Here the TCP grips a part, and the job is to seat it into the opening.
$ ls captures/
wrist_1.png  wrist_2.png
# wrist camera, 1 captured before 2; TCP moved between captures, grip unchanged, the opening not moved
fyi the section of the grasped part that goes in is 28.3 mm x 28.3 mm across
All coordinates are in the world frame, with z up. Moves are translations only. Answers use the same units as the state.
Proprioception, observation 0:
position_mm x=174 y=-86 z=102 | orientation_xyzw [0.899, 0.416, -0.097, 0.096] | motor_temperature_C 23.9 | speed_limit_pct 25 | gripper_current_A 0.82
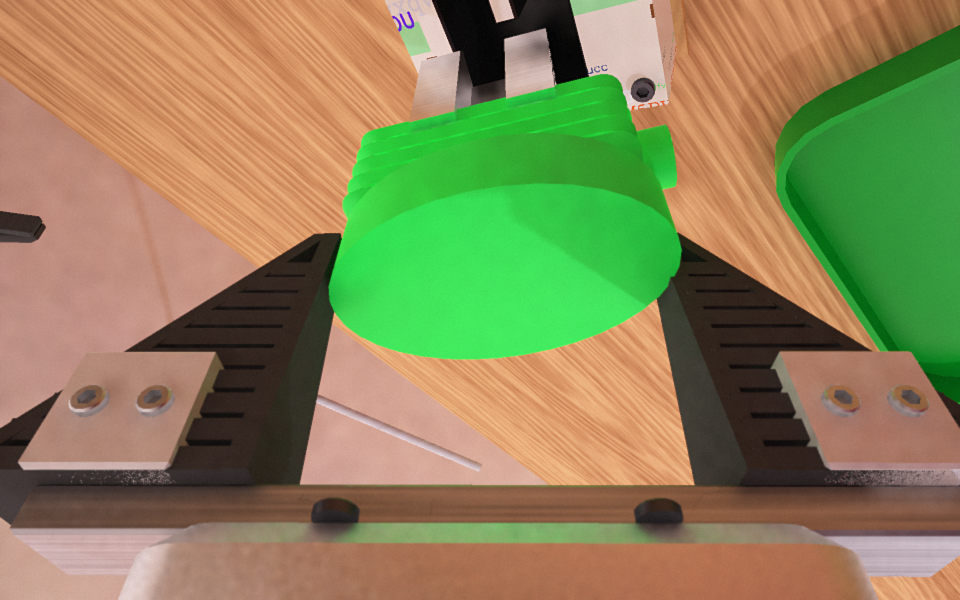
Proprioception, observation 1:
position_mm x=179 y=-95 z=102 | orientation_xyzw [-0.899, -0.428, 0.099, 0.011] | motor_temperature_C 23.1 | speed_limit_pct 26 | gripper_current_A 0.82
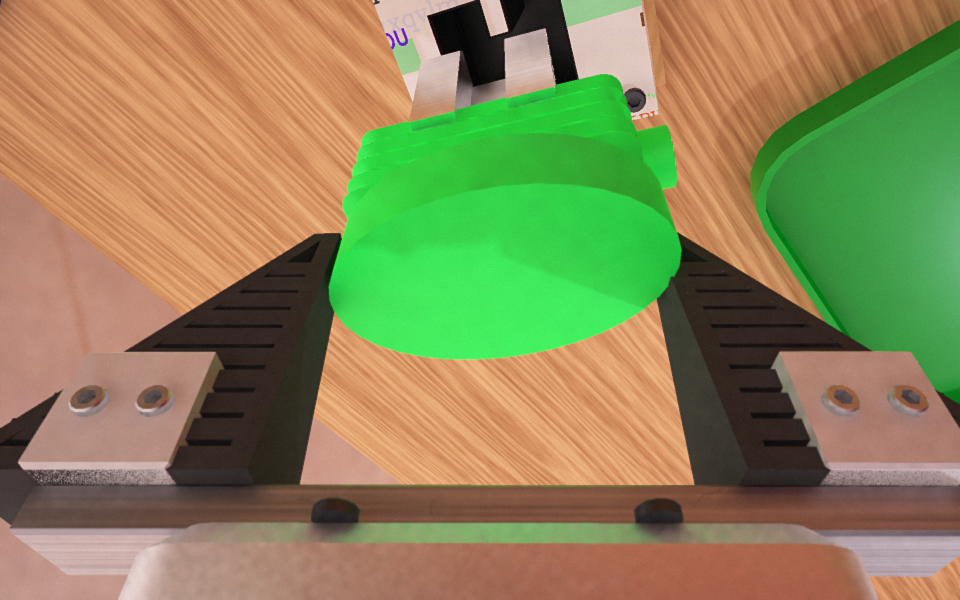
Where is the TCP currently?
x=179 y=-95 z=102

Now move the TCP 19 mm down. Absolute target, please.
x=179 y=-95 z=83
